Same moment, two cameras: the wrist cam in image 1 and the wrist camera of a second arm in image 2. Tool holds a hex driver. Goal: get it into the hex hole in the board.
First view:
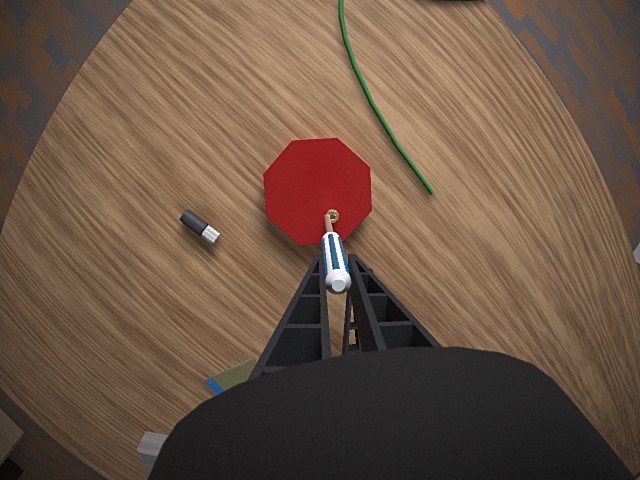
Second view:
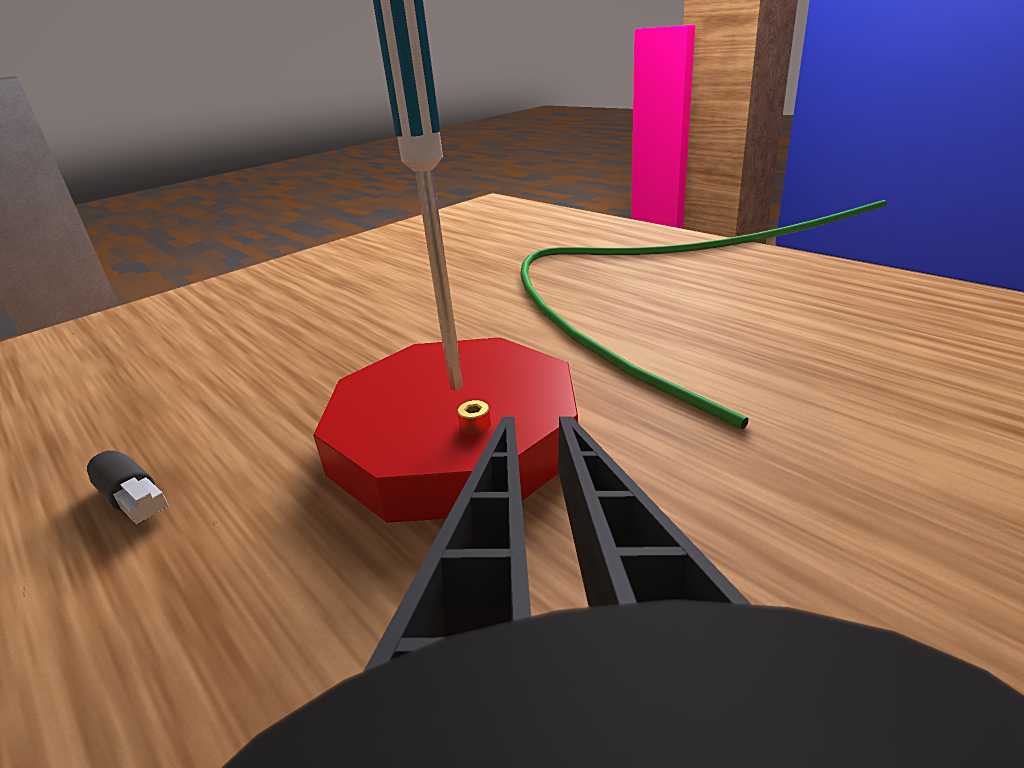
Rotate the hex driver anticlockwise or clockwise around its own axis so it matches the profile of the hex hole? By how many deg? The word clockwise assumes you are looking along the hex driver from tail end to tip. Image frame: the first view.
Hard to tell from this view: probably between 24 degrees clockwise and 6 degrees anticlockwise. A closer look or another angle would help.

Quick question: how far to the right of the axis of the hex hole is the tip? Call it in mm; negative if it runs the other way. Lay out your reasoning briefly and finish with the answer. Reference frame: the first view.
Tip at (327, 216), hex hole at (332, 216)
Gap along the axis ≈ 7.7 mm
Pushed straight in, it lands at (326, 214)
Its miss has a component of 5.7 px to the left
Scale that way ≈ 1.11 px/mm
Offset = 5.7 / 1.11 = 5.1 mm
=> -5.1

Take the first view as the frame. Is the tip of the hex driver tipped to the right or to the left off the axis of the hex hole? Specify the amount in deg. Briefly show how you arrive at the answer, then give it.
Tip at (327, 216)
50 mm back along its center line: (329, 230)
If it were straight, that would be at (329, 230)
The difference has a component of 0.0 px to the right
At about 1.37 px/mm, that's 0.0 / 1.37 = 0.0 mm
Its tail end leans asin(0.0 / 50) = 0° that way
=> 0 degrees
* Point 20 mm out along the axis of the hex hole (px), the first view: (333, 221)
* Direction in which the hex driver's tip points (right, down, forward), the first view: [-0.02, -0.27, 0.96]
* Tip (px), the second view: (456, 387)
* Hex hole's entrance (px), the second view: (473, 408)
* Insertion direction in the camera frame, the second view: [0.08, 0.85, 0.52]
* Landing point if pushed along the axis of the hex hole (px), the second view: (459, 406)
